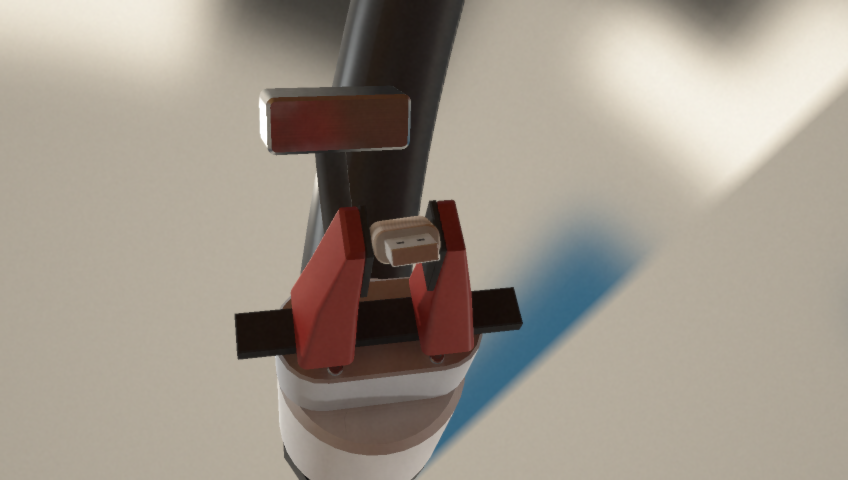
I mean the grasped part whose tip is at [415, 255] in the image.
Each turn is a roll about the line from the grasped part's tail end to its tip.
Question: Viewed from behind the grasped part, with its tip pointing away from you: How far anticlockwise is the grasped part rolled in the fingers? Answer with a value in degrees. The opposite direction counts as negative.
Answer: -4

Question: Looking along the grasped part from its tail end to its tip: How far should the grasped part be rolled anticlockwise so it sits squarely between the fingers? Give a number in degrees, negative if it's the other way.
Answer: 4
